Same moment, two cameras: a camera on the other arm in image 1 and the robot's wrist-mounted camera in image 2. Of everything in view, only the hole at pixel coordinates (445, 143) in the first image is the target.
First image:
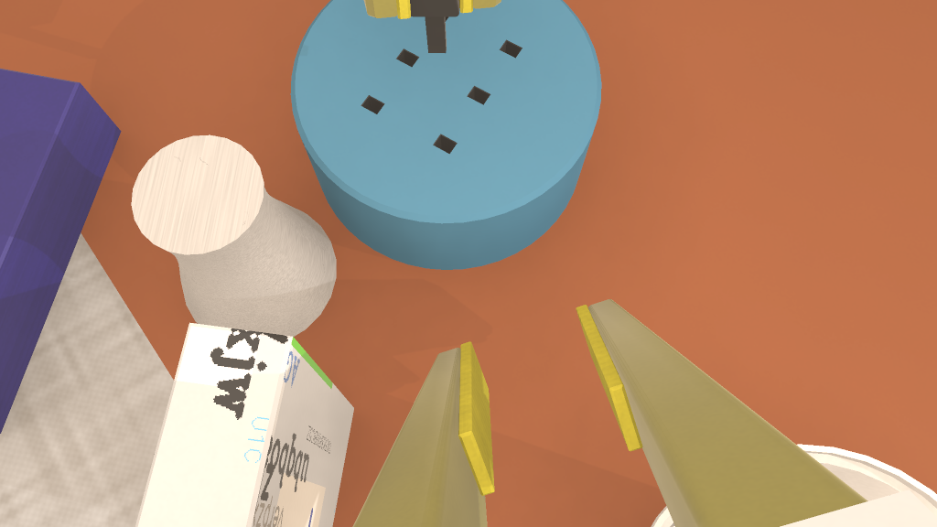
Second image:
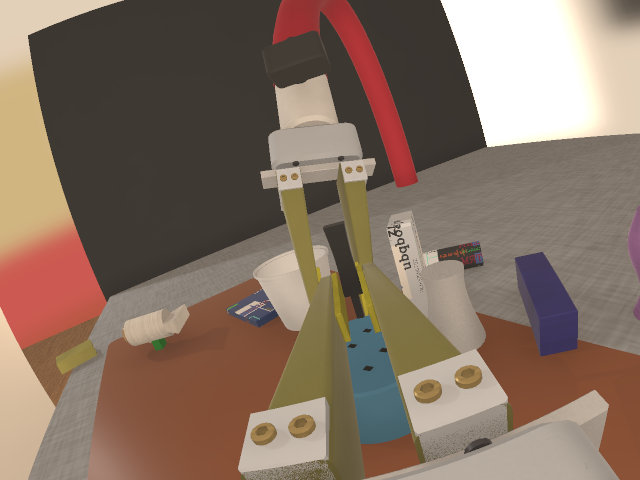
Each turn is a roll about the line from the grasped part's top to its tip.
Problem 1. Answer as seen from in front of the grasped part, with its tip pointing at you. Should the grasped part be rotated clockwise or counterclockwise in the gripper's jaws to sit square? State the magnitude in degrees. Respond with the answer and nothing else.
9° clockwise
